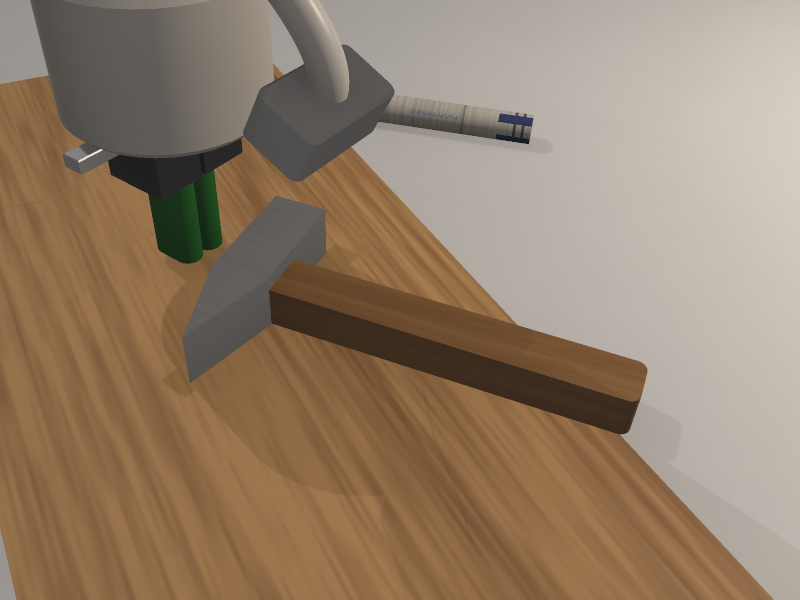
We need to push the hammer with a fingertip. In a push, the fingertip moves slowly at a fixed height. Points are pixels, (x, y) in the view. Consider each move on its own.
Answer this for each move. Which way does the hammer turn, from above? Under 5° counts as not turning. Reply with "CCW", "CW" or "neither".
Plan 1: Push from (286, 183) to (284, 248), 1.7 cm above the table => neither
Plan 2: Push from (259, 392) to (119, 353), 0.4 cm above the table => CW
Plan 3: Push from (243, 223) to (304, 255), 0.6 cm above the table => CW
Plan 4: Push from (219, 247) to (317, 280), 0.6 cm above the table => CW
